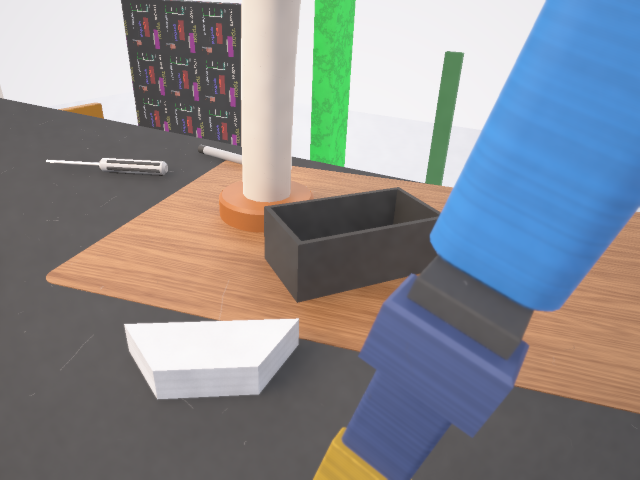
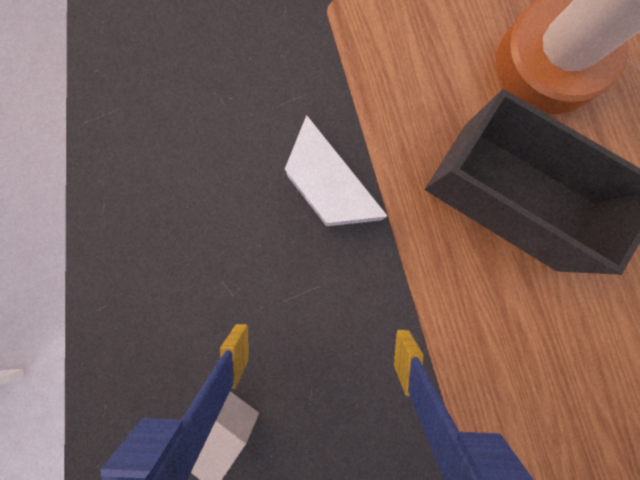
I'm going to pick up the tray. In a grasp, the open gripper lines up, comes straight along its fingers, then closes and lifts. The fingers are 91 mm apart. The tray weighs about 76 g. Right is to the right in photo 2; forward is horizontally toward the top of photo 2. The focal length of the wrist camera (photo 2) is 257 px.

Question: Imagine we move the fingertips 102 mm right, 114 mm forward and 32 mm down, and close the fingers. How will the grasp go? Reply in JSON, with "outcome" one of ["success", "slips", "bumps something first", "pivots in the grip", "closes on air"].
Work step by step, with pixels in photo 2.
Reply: Open fingertips: [394, 179] and [512, 182]
Their height above the table: 12 mm
Way in: clear.
The fingers overlap it by 37 mm from their tips.
Width at the pads: 30 mm
Once gripped, the pads press on it about 20° from head-on.
Weight: about 76 g
Center of mass: [526, 190]
The pads can hold that.
Answer: {"outcome": "success"}

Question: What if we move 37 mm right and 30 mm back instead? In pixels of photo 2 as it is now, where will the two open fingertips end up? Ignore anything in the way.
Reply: [308, 393] and [458, 399]

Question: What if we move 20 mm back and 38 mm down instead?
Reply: [262, 353] and [381, 358]

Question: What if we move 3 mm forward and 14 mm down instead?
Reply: [254, 330] and [389, 335]

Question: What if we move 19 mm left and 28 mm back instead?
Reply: [216, 389] and [364, 395]

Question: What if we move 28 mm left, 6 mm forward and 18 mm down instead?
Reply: [215, 326] and [347, 330]

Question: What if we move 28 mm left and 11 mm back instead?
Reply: [203, 361] and [349, 366]

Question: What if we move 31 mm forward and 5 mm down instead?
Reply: [251, 291] and [391, 296]

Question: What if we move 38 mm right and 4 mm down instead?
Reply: [309, 340] and [453, 346]
